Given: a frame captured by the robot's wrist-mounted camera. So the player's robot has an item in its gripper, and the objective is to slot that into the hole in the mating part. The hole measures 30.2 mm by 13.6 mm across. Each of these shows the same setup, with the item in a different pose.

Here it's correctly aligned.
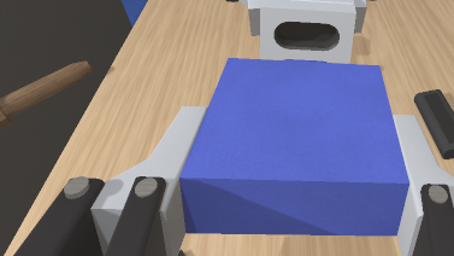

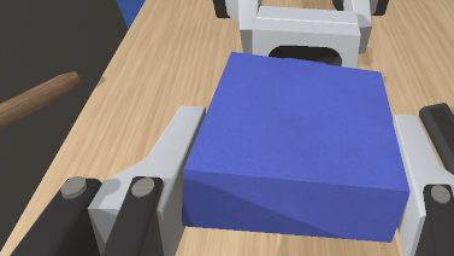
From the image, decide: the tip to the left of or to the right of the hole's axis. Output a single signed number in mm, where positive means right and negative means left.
0.0
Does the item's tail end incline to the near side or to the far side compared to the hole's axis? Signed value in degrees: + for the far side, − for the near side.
0
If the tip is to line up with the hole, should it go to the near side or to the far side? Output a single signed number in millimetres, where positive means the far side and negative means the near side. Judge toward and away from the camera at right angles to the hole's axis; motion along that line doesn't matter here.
0.0
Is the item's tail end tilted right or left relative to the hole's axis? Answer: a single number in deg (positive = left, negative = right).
0

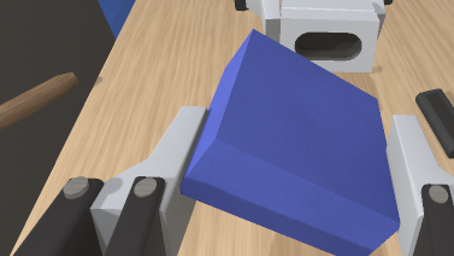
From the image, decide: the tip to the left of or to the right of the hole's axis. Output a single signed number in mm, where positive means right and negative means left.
-11.6
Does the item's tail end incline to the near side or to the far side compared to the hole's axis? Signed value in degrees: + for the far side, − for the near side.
-1
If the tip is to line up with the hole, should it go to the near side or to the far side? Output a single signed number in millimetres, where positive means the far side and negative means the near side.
+2.0
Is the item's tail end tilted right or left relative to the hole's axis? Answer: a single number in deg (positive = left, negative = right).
+3

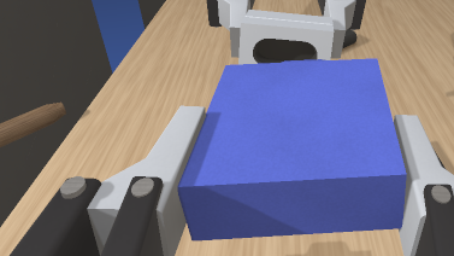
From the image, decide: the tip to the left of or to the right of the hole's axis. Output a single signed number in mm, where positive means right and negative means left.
+9.6
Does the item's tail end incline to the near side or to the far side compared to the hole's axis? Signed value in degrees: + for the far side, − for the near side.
+10
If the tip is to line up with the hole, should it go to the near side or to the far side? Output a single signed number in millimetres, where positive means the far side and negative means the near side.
+6.9

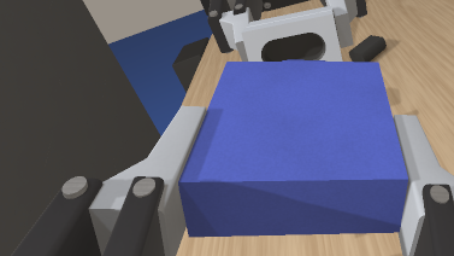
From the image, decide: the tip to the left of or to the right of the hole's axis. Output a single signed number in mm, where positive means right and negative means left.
+6.4
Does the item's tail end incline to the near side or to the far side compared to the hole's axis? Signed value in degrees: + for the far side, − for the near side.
+15
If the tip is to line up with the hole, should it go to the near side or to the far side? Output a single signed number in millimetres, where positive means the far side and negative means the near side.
+1.4
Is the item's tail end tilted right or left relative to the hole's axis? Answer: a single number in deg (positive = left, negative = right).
-2

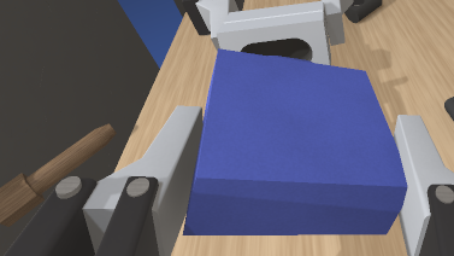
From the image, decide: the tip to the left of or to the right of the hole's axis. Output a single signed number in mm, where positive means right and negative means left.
+6.0
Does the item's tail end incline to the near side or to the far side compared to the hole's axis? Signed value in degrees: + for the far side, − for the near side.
+4
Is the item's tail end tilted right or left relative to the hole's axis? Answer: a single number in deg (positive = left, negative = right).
-10
